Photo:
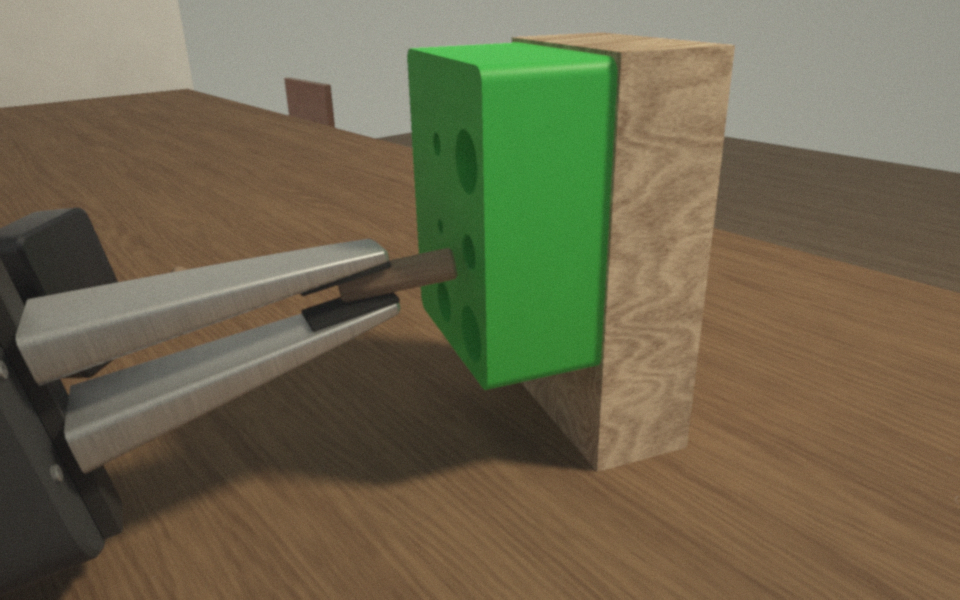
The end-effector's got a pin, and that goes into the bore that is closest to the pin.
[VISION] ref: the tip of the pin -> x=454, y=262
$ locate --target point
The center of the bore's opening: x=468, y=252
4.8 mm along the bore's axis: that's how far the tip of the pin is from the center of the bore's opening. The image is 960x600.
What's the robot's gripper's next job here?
Swing the pin's rear end 3° toward the top of the picture and 14° to the near side, pivoting on its leading end. Shift the pin 3 mm toward the top of the picture and 2 mm to the near side. Then guide it straight in.
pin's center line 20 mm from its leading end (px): x=396, y=275
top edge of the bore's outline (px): x=465, y=234
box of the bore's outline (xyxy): [462, 234, 474, 270]
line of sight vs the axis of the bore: 72°
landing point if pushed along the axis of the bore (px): x=467, y=260
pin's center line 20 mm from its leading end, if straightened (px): x=397, y=271
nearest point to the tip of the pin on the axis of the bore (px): x=455, y=254
